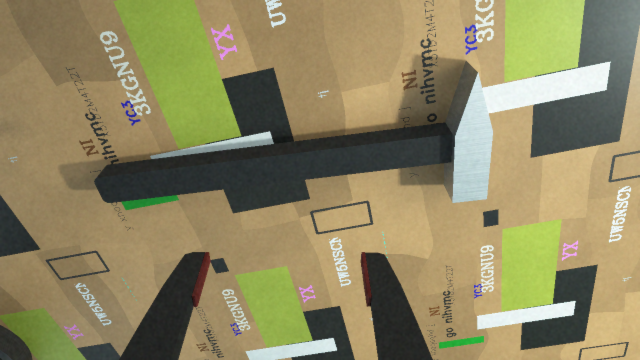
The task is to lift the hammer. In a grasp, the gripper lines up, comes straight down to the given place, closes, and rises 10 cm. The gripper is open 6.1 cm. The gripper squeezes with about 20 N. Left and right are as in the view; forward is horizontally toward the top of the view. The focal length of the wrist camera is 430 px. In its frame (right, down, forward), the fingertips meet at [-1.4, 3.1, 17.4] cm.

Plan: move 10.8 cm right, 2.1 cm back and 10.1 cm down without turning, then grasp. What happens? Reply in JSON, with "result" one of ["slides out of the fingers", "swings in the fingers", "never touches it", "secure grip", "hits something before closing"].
{"result": "secure grip"}
